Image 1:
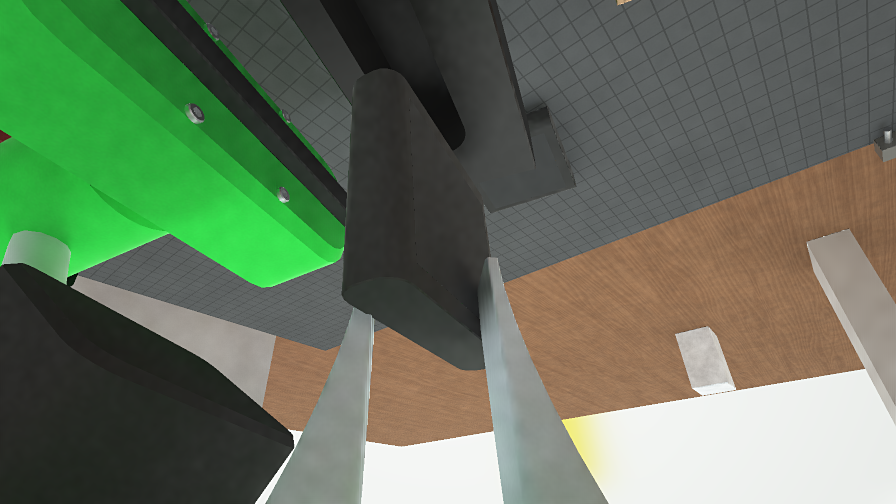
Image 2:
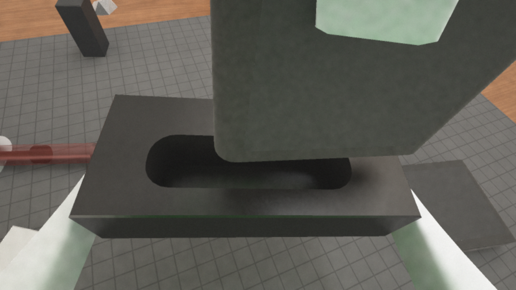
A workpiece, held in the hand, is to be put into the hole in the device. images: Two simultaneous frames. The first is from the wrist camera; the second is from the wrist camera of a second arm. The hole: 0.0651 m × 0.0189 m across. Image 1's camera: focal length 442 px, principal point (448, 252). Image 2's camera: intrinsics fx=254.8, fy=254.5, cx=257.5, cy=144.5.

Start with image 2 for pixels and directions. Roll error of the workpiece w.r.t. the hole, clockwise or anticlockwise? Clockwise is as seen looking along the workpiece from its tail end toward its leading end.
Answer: Anticlockwise
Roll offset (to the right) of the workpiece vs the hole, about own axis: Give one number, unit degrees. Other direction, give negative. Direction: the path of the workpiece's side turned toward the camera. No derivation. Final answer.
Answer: 5
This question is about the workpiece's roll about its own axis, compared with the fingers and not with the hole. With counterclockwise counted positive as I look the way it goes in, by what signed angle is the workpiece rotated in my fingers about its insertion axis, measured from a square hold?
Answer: 32°
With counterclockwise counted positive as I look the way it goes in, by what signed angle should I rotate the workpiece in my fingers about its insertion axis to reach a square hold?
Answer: -32°
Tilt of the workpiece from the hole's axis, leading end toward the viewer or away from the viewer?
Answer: Toward
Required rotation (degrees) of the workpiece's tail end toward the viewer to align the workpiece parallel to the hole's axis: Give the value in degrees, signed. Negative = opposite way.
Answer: 3
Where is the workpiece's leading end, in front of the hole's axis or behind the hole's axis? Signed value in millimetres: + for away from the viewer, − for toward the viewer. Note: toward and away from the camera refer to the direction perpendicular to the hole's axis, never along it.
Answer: 7
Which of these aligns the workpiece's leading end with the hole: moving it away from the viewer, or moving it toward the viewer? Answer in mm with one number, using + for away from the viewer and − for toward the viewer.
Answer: -7
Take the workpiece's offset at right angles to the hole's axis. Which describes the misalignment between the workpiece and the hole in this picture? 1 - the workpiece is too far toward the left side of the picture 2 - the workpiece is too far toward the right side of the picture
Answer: 2
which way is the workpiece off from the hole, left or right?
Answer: right
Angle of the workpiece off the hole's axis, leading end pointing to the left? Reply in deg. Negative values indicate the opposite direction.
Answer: 0
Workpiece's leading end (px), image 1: (427, 154)
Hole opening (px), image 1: (401, 71)
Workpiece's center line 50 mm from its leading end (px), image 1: (439, 321)
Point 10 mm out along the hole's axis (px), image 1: (400, 96)
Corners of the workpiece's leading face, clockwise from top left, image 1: (343, 84), (393, 60), (487, 203), (450, 215)
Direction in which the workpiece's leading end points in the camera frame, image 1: [-0.08, -0.85, 0.52]
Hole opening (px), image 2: (252, 161)
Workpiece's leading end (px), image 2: (320, 139)
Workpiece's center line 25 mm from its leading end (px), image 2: (359, 65)
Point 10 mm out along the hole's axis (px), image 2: (255, 143)
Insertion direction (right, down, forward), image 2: [-0.10, 0.55, 0.83]
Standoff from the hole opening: 13 mm
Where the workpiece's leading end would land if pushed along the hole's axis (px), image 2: (308, 162)
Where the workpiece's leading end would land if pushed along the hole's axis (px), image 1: (427, 121)
